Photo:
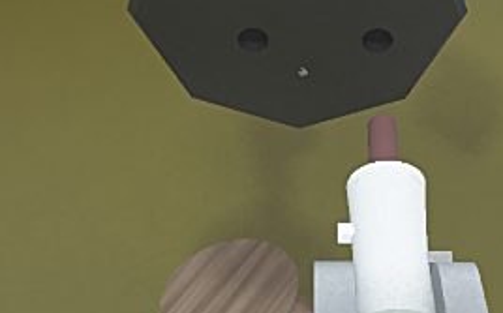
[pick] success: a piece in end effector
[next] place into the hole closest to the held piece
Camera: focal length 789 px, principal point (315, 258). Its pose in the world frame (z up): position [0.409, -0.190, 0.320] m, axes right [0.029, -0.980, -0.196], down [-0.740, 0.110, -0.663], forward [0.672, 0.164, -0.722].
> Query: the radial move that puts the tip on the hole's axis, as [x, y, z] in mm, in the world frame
[0.0, -0.1, -0.1]
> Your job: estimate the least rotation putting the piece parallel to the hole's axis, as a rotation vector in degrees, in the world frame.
[0, 0, 0]
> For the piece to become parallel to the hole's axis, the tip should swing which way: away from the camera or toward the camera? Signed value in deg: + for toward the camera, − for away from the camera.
0
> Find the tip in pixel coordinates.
(382, 123)
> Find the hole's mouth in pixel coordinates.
(377, 40)
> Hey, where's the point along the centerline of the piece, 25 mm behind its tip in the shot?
(392, 290)
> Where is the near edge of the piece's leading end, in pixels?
(381, 113)
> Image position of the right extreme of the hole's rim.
(392, 39)
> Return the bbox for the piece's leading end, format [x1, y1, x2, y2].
[367, 113, 396, 133]
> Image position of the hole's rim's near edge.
(376, 28)
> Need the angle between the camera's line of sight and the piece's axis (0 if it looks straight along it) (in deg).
47 deg
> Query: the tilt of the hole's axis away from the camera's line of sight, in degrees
41 deg
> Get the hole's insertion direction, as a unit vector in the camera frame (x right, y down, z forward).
[0.00, -0.83, 0.56]
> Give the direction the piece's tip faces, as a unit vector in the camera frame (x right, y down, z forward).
[0.00, -0.83, 0.55]
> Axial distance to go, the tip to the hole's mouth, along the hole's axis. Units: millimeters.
15.8 mm
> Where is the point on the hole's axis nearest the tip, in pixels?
(382, 124)
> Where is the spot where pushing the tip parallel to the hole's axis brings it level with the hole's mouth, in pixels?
(376, 40)
